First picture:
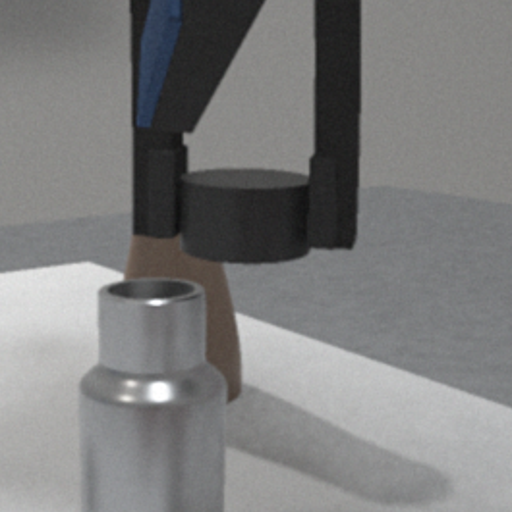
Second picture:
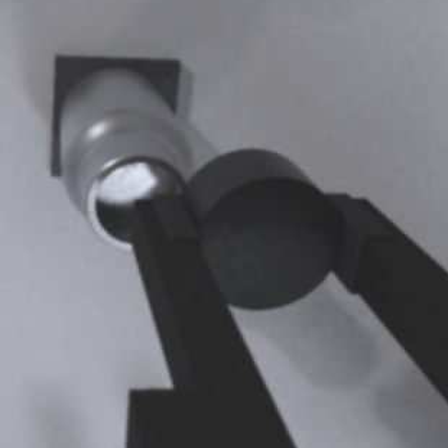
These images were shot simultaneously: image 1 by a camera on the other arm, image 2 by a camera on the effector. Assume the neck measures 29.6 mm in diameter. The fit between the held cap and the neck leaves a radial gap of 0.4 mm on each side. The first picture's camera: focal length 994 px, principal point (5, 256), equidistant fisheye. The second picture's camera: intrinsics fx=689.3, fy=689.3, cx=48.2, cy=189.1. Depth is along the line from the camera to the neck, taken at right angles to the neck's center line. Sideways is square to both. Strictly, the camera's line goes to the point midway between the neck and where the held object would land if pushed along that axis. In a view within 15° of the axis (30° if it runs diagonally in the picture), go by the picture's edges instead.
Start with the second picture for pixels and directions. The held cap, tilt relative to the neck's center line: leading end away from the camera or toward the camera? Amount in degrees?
toward, 3 degrees
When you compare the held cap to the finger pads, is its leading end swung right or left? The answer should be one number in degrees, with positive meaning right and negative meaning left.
0
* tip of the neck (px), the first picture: (151, 289)
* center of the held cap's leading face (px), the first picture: (245, 249)
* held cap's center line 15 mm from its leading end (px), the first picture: (246, 193)
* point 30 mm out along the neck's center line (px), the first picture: (148, 179)
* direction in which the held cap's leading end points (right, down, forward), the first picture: [0.03, 0.97, 0.23]
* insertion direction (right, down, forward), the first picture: [0.05, 0.98, 0.18]
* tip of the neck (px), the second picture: (138, 204)
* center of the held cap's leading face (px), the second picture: (243, 211)
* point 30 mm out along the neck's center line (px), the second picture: (153, 254)
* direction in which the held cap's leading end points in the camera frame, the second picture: [-0.03, -0.39, 0.92]
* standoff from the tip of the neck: 11.4 mm
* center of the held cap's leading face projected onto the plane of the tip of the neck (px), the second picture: (232, 195)
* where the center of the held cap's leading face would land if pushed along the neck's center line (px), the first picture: (245, 291)
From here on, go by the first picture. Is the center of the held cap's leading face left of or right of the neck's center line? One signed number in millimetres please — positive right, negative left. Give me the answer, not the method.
25.5
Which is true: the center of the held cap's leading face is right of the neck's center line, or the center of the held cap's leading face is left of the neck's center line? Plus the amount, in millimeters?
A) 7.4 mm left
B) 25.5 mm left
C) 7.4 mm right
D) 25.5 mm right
D
